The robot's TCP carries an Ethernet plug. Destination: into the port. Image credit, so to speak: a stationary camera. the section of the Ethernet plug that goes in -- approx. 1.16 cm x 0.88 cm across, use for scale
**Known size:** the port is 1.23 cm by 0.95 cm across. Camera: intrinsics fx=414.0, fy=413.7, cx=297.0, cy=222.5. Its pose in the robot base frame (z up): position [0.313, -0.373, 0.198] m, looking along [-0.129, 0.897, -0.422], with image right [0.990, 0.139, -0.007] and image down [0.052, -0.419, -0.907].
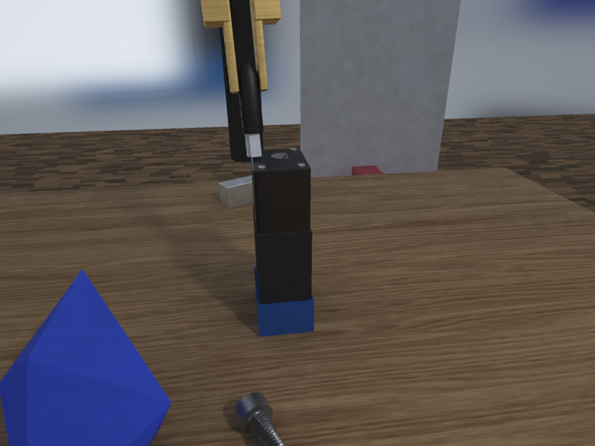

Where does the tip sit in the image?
(255, 155)
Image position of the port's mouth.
(281, 155)
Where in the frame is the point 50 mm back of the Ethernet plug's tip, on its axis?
(247, 75)
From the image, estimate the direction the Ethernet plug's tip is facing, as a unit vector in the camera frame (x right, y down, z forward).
[0.07, 0.95, 0.32]
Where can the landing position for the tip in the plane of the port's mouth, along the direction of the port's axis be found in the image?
(255, 157)
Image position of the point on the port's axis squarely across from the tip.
(281, 154)
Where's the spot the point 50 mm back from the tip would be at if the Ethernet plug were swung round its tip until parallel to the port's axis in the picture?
(251, 75)
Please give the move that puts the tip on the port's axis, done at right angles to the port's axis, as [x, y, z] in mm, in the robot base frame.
[16.0, 5.2, 0.0]
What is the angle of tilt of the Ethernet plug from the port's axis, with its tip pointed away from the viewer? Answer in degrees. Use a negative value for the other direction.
-7
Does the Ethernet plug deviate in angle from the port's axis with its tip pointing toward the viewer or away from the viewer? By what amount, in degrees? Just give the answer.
toward, 7°
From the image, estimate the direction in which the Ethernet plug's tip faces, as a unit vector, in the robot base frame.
[0.08, -0.10, -0.99]
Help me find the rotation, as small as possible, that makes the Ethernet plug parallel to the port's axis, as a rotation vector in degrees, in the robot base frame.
[6, 5, 0]
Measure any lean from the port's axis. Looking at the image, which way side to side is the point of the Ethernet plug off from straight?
Right
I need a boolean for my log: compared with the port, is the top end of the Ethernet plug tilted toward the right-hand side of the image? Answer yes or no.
no
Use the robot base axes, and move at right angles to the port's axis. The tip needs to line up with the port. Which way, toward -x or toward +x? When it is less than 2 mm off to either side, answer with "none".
+x
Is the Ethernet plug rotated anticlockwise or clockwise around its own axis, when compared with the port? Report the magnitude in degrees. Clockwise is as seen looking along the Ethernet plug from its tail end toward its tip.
anticlockwise, 3°
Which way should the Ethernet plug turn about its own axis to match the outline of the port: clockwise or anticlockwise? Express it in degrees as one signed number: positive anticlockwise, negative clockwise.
-3
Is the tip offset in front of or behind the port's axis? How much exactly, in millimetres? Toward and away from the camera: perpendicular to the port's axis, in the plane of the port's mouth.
Can't tell exactly from this view: somewhere between 4.0 mm in front and 6.0 mm behind. I'd look again from closer, or from another side.
